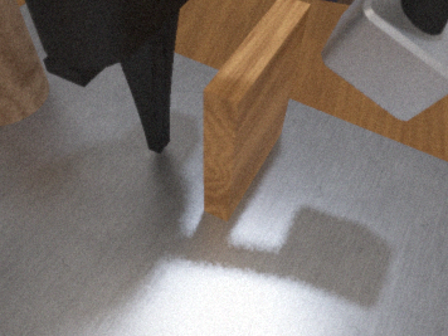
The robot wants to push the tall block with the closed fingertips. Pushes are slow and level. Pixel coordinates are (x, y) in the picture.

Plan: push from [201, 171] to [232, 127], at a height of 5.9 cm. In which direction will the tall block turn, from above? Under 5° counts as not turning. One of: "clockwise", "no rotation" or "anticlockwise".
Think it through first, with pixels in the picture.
In the picture, it goes mostly up.
The center of mass is at [252, 116]. Projected to the push's height, it's at [256, 86].
The push's line passes through the center of mass.
Pushing up, through the center of mass, slides it with almost no turn.
Answer: no rotation
